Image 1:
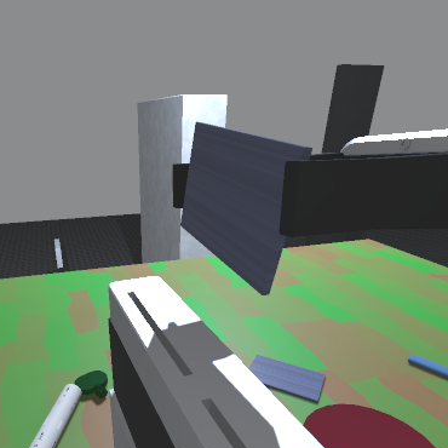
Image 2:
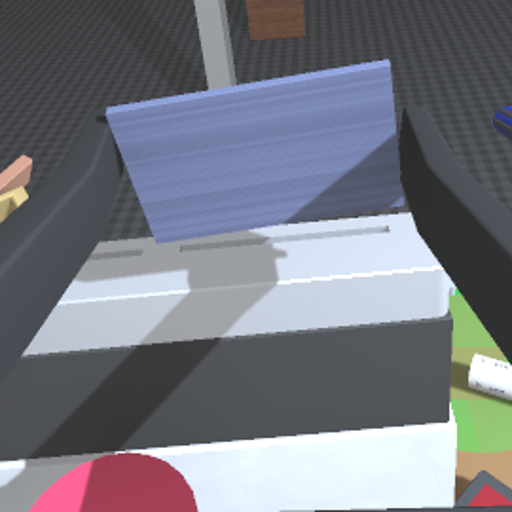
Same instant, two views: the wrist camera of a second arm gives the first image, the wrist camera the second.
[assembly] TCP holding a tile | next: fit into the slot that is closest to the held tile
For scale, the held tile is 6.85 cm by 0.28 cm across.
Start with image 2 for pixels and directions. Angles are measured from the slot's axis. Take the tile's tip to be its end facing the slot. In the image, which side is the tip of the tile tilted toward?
Right
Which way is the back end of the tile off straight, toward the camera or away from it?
Toward the camera, by 6°.
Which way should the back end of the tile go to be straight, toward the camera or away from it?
Away from the camera, by 6°.
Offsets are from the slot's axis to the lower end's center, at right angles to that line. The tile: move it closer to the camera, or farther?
Farther
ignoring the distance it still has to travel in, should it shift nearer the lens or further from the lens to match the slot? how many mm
further from the lens, 26.8 mm
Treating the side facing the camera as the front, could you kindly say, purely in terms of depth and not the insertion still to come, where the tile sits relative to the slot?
In front of it
